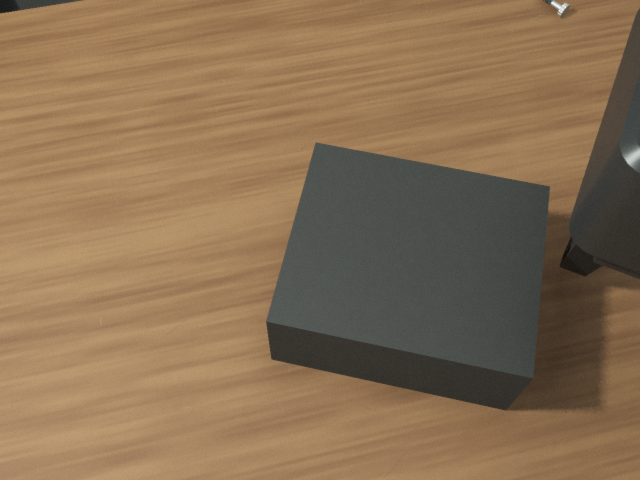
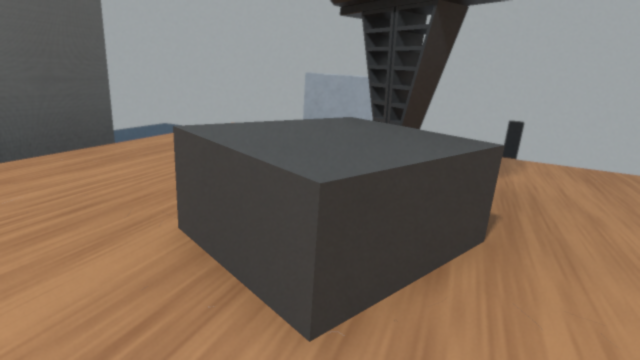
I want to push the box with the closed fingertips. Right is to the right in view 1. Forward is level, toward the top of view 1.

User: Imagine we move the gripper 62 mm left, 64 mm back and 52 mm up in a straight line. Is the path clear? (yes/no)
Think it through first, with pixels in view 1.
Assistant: Path of the gripper's tip: (574, 264) to (491, 343)
Height above the table: 12 mm to 64 mm
After 34 mm, a finger hits the box at (541, 280).
Answer: no
